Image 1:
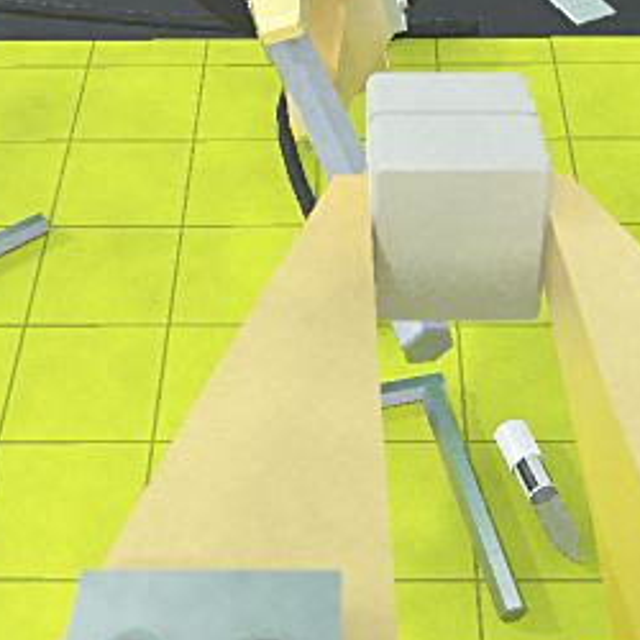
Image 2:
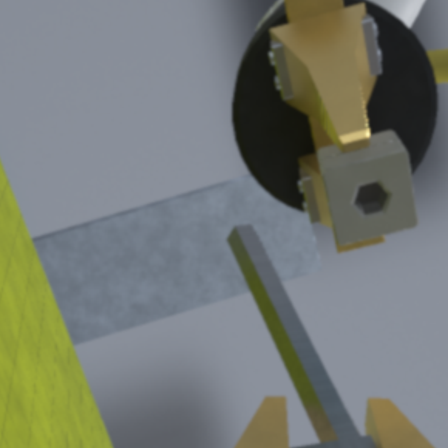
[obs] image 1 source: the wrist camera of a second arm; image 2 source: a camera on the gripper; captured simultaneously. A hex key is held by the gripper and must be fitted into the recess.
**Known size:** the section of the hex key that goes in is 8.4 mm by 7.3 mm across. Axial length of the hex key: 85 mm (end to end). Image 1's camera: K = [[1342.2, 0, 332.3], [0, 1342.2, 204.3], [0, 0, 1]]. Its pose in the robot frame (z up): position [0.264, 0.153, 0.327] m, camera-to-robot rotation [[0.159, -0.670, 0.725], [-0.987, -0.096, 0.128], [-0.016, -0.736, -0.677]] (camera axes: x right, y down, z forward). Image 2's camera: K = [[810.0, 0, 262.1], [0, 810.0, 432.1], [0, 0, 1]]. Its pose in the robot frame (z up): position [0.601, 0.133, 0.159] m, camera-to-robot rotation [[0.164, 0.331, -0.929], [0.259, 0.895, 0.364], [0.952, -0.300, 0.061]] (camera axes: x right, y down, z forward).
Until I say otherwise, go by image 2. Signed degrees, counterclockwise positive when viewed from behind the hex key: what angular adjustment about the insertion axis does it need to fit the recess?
+15.3

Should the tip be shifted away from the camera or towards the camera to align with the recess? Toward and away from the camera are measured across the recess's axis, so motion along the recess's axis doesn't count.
Towards

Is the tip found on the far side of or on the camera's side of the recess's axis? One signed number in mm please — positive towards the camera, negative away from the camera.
-3

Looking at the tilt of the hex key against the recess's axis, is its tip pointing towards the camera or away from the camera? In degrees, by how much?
15.9 degrees towards

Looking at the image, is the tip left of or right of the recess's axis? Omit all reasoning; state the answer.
Left

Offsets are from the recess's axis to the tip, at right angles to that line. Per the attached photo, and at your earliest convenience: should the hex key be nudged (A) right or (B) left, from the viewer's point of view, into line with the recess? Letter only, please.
A

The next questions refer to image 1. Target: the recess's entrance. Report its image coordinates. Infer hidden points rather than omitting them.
(443, 147)

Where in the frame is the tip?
(429, 347)

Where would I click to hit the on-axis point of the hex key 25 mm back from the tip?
(376, 231)

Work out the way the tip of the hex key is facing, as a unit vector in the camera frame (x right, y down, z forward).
[0.28, 0.65, -0.70]

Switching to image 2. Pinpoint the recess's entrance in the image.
(371, 199)

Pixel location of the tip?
(242, 236)

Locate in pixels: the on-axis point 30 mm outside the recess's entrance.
(386, 237)

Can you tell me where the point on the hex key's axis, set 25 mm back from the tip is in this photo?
(268, 291)

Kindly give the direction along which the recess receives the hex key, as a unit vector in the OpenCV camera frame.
[0.00, -0.52, 0.85]

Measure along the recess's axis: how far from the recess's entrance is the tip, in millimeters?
3 mm

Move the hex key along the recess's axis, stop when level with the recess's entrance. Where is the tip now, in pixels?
(242, 233)

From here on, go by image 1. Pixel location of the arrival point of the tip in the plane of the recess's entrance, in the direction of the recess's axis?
(430, 358)
